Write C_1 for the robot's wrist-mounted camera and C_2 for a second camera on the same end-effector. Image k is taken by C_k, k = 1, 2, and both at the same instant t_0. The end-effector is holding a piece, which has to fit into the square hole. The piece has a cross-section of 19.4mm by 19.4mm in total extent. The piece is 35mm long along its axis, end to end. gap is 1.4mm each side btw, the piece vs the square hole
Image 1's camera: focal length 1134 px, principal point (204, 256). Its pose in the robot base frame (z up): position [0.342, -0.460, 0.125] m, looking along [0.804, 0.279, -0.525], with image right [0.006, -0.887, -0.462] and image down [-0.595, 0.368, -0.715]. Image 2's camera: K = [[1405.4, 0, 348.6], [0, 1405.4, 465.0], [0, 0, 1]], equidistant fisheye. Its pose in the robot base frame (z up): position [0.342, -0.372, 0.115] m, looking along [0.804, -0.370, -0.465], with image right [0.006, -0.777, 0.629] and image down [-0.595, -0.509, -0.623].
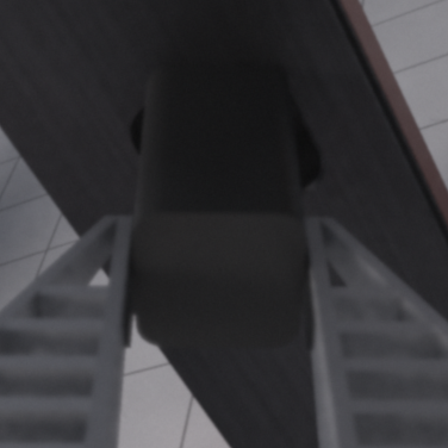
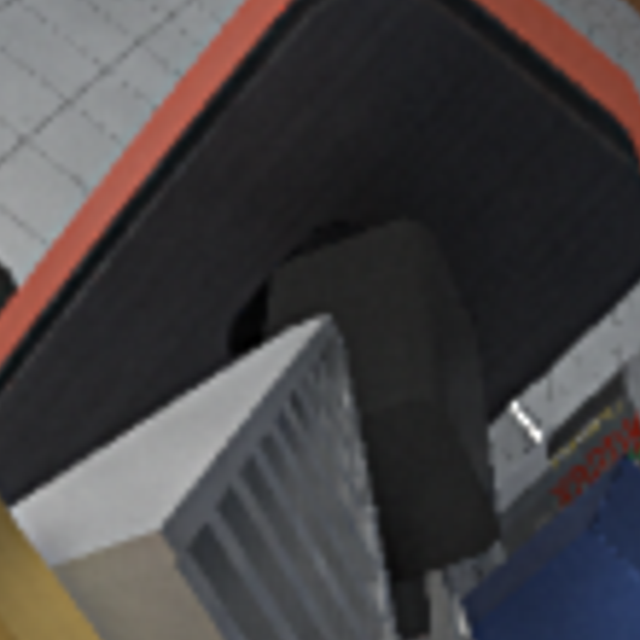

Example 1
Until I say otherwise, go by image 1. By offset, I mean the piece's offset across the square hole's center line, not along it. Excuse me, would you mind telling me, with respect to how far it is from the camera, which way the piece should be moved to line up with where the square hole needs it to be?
Farther from the camera

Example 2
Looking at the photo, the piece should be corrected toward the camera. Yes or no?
No

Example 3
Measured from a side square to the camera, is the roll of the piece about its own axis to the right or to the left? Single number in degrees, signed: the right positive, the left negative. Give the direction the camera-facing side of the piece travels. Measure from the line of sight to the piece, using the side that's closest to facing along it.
1

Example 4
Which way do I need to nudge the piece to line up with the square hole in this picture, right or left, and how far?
Right, 1.5 mm

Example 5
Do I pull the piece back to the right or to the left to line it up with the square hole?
right

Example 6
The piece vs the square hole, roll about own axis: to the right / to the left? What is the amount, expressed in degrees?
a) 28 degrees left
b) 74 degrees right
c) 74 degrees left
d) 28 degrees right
d

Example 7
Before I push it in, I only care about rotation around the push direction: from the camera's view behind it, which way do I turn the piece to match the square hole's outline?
Counterclockwise
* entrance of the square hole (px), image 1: (228, 150)
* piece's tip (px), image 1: (217, 127)
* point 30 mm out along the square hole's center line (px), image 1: (231, 280)
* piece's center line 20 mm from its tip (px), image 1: (218, 208)
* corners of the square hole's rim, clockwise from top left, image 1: (122, 121), (265, 54), (332, 179), (196, 236)
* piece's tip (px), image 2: (374, 311)
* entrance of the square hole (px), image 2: (349, 332)
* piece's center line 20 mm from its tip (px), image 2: (376, 410)
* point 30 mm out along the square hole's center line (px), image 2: (347, 492)
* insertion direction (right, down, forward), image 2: [0.01, -0.59, 0.80]
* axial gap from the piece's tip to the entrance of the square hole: 0.1 mm
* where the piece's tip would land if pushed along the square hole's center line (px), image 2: (374, 310)
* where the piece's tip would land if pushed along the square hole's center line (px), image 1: (217, 127)

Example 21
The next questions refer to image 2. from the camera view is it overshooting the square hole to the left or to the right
to the right

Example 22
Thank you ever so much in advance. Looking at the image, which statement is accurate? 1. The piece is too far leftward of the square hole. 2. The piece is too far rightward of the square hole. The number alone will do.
2
